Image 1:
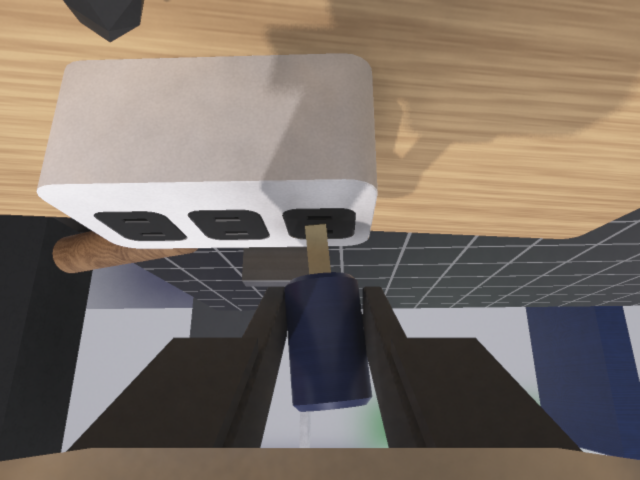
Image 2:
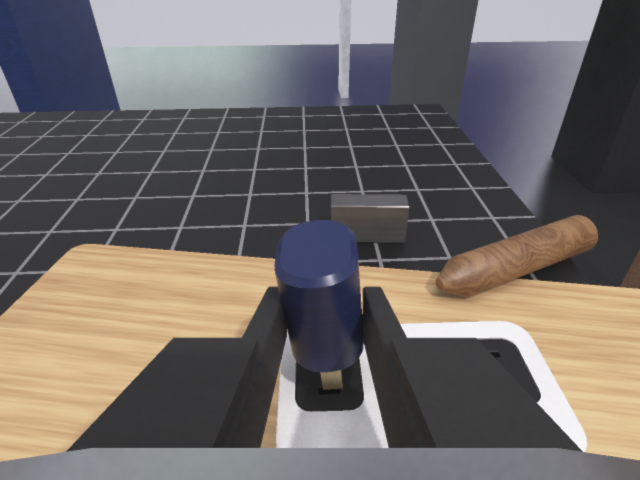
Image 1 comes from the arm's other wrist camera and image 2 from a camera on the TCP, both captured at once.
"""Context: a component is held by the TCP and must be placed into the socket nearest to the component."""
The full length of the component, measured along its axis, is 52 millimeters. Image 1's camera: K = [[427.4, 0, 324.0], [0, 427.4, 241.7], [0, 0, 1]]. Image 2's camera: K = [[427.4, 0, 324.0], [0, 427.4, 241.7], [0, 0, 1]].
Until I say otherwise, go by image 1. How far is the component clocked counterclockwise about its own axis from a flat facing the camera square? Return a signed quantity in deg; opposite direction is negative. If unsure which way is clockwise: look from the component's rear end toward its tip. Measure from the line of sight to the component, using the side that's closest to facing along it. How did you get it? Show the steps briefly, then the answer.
Across its tip, its midline runs from (305, 232) to (325, 231)
Square to the camera, that would run from (305, 233) to (325, 231)
So it's rolled about 1° clockwise
Final answer: -1

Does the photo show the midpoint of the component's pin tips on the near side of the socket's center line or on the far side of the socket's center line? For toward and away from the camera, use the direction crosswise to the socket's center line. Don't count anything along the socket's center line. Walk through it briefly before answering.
Image 1: tip at (315, 232), socket at (320, 225)
Image 2: tip at (332, 371), socket at (328, 374)
Let g be the gap along the axis, d the offset away from image 1's camera, and s the offset to the right in image 1
s ≈ -1.5 mm
In image 1 it looks 2.2 mm out along the axis: 0.94 g + 0.35 d = 2.2
In image 2 it looks 0.9 mm out along the axis: 0.6 g + 0.8 d = 0.9
Solving: g = 2.7 mm, d = -0.9 mm
Final answer: Near side

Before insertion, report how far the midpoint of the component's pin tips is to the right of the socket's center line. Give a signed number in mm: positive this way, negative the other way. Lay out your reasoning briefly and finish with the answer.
Tip at (315, 232), socket at (320, 225)
Gap along the axis ≈ 2.6 mm
Pushed straight in, it lands at (315, 224)
Its miss has a component of 4.5 px left
Scale that way ≈ 3.13 px/mm
Offset = 4.5 / 3.13 = 1.4 mm
Final answer: -1.4
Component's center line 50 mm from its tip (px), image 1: (332, 399)
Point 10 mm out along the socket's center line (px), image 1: (320, 255)
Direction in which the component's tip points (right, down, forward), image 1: [-0.10, -0.94, 0.32]
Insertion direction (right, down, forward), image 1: [0.00, -0.95, 0.32]
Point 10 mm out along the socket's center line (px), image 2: (328, 354)
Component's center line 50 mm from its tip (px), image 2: (316, 252)
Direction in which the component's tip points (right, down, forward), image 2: [0.10, 0.81, 0.58]
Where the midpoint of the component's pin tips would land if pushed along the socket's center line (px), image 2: (332, 376)
